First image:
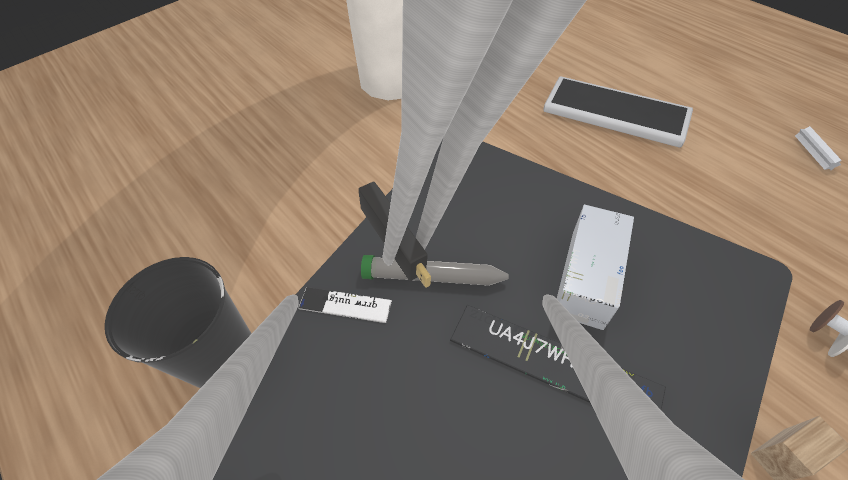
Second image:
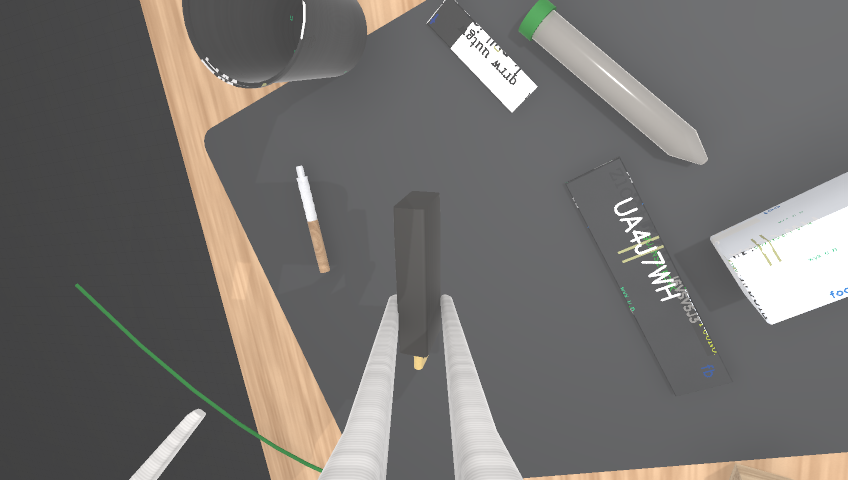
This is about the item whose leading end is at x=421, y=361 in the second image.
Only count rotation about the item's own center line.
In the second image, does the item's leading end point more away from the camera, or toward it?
away
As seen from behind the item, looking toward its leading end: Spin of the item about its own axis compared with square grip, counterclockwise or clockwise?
clockwise
